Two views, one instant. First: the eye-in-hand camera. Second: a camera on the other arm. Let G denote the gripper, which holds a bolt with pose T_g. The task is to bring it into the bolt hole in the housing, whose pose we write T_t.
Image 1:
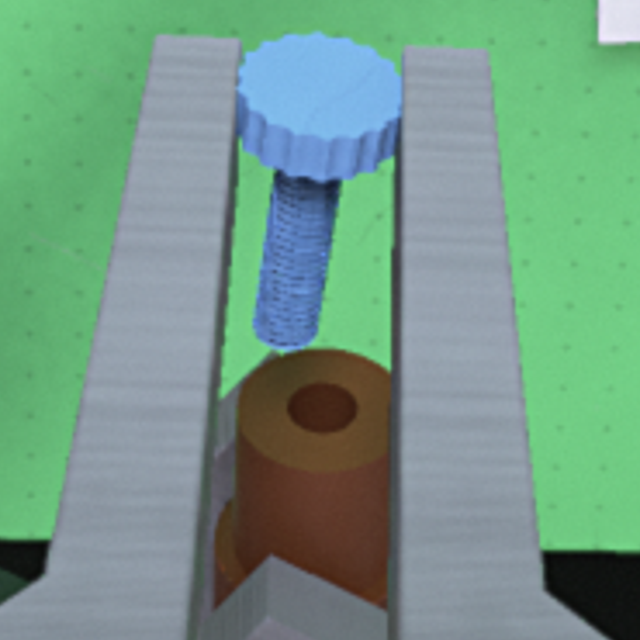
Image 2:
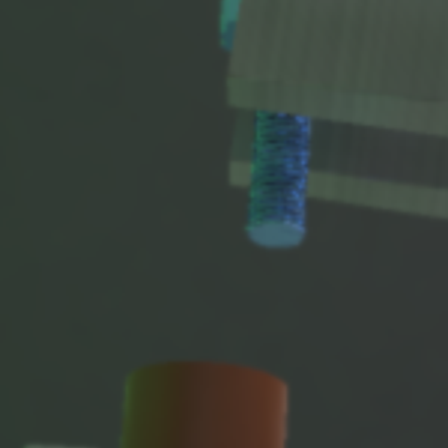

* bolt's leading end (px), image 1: (285, 328)
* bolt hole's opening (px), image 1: (322, 407)
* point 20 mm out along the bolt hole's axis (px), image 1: (333, 210)
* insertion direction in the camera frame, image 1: [-0.07, 0.86, 0.50]
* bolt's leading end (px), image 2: (275, 235)
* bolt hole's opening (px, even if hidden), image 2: (207, 385)
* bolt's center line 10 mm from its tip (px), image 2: (281, 132)
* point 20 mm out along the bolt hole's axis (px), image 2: (222, 167)
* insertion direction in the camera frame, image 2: [-0.04, 0.95, -0.32]
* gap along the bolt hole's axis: 0.013 m
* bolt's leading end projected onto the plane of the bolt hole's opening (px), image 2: (266, 378)
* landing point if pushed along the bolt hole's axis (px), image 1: (279, 453)

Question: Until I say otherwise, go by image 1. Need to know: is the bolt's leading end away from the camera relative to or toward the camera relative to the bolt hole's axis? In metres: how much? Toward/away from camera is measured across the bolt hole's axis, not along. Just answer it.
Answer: 0.005 m toward

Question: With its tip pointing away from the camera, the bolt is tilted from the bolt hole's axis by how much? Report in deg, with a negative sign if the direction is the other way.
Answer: 0

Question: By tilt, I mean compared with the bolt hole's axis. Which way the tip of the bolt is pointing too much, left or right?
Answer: It points too much to the left.

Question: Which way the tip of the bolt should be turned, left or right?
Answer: It should be turned to the right.

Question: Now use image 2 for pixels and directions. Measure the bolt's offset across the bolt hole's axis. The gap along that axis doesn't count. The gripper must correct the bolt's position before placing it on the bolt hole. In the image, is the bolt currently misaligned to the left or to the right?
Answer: To the right

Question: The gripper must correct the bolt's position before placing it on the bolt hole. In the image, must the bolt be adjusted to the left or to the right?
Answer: To the left
